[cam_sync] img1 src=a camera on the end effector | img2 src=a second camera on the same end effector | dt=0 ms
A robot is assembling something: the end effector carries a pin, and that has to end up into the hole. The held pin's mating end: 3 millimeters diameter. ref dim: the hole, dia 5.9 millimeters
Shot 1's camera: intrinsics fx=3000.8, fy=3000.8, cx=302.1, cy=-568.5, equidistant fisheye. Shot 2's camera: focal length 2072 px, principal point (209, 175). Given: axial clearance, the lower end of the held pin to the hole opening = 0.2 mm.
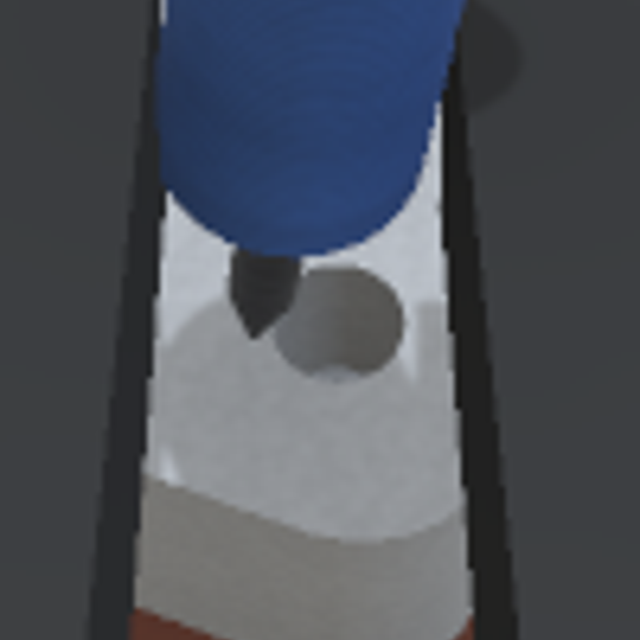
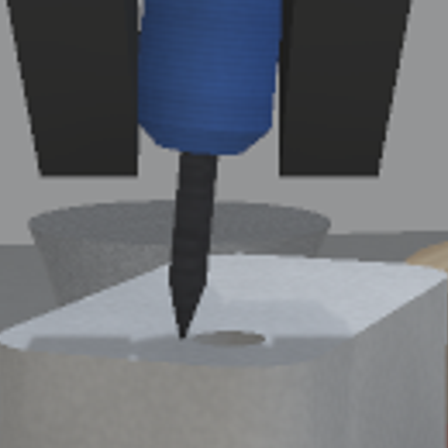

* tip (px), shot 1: (254, 336)
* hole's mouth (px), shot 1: (338, 322)
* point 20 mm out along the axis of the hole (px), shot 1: (343, 87)
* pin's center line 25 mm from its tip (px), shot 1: (307, 29)
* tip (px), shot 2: (182, 338)
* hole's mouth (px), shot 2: (228, 338)
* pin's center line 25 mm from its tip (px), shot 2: (211, 22)
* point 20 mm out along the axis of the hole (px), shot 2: (229, 86)
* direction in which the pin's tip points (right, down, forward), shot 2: [-0.09, 0.99, 0.12]
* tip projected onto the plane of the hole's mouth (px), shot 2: (182, 340)
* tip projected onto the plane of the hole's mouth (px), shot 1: (254, 337)
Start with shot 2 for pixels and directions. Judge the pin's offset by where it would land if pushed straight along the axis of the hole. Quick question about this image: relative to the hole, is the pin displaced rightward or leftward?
It's displaced leftward.
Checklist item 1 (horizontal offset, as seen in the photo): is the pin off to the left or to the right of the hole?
Left
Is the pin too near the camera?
Yes
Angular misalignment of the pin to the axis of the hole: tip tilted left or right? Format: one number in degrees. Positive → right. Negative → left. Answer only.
-5.3
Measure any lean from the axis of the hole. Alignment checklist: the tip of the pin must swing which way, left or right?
right
